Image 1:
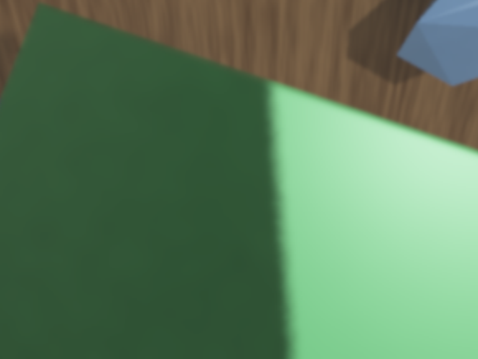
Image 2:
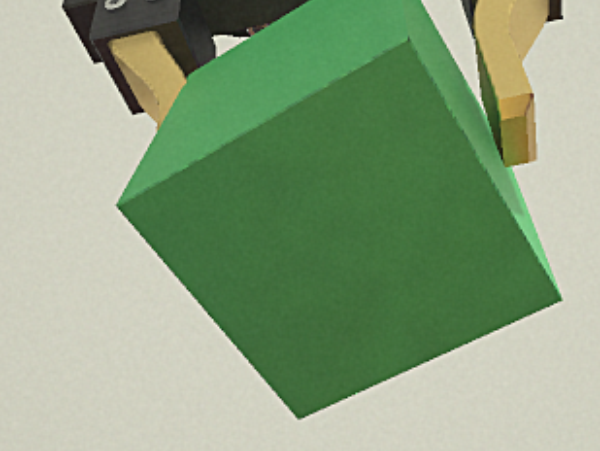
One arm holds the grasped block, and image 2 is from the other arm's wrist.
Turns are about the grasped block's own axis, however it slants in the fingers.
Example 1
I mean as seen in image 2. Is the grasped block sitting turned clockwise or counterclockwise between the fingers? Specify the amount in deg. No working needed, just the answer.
18 deg counterclockwise
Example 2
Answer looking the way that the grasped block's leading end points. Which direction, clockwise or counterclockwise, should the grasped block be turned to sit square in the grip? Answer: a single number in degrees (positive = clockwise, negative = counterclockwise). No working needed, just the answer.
-18
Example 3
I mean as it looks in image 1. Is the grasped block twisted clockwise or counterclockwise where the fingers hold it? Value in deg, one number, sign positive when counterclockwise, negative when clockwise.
-18
